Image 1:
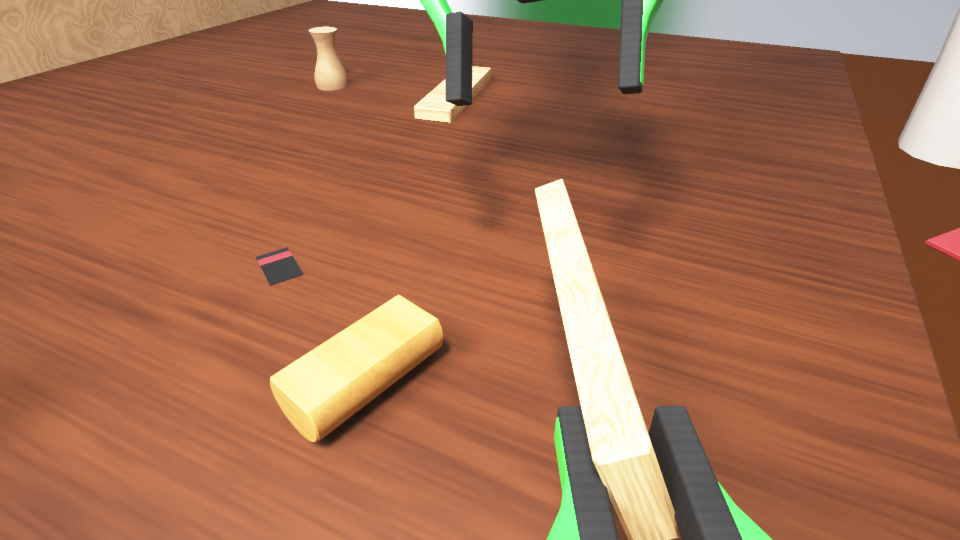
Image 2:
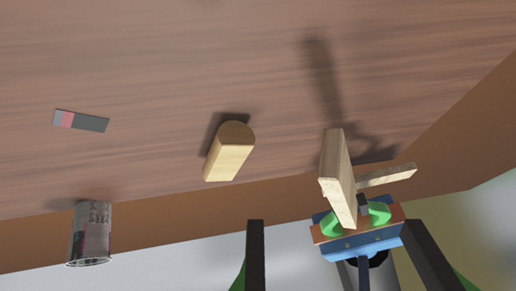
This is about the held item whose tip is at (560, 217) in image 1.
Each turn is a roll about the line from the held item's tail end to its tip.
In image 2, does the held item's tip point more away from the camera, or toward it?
Toward
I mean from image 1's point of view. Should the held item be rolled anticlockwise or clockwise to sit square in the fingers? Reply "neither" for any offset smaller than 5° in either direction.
Clockwise
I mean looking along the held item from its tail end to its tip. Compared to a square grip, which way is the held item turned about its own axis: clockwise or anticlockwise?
Anticlockwise
